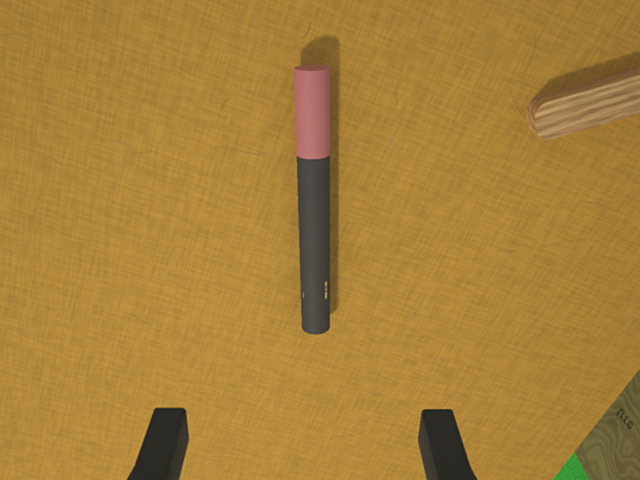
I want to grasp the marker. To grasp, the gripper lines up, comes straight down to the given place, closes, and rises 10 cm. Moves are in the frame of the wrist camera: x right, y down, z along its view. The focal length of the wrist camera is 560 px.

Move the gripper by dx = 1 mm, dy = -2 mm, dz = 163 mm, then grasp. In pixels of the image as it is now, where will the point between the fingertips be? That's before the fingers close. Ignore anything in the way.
[313, 325]

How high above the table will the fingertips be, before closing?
5 mm

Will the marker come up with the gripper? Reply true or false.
true
